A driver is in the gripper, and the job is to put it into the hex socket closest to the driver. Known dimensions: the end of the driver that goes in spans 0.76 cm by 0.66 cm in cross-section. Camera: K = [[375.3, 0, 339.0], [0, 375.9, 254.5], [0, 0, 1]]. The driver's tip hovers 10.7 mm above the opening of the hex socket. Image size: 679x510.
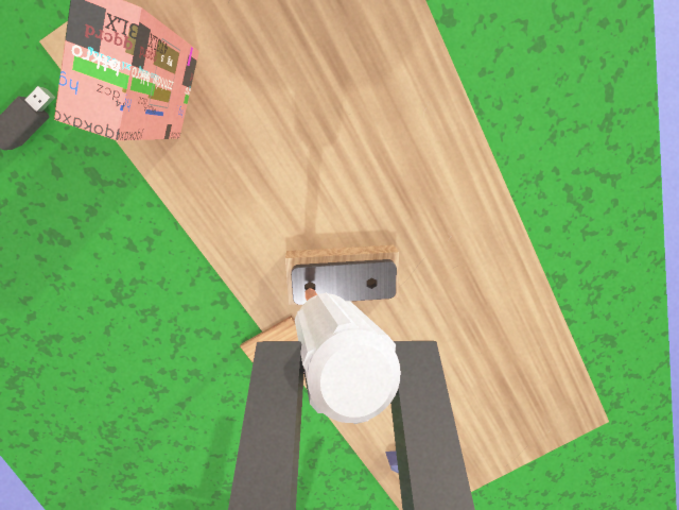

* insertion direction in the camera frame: [-0.08, -0.31, 0.95]
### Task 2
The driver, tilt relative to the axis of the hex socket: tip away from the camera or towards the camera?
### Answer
away
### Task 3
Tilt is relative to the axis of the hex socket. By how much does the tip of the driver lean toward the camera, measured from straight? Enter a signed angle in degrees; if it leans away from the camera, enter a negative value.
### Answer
-15°
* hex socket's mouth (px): [310, 287]
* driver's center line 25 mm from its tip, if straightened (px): [310, 311]
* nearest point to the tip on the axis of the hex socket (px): [310, 293]
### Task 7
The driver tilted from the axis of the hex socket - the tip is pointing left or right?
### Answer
left
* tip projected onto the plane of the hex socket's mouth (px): [309, 287]
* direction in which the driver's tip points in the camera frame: [-0.16, -0.05, 0.99]
